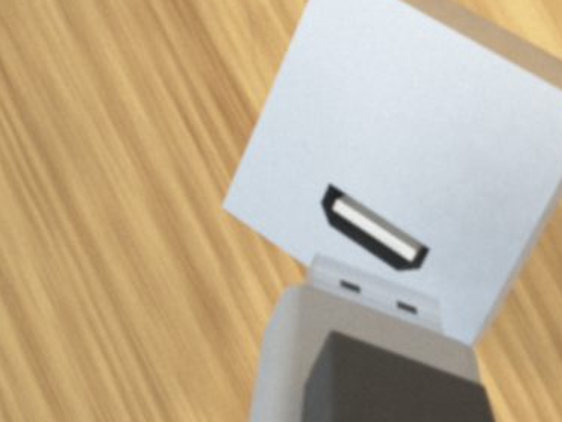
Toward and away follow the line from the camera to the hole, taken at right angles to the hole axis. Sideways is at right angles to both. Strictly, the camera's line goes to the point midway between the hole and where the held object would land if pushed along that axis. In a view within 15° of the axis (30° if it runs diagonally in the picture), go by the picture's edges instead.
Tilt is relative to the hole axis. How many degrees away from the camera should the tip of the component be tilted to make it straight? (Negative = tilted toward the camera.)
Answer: -12°
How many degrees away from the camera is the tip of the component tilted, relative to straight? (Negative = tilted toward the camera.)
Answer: 12°
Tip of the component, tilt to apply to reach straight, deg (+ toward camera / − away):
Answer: 12°
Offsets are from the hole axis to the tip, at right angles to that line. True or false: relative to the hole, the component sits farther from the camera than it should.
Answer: False
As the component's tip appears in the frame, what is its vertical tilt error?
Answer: Tip tilted up
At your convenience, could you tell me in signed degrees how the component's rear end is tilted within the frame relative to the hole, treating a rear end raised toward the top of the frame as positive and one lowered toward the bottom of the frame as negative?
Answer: -24°
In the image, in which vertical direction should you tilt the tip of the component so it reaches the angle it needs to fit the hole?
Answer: Down
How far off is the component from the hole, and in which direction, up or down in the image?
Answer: 5.0 mm down
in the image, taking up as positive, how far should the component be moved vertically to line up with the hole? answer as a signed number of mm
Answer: +5.0 mm
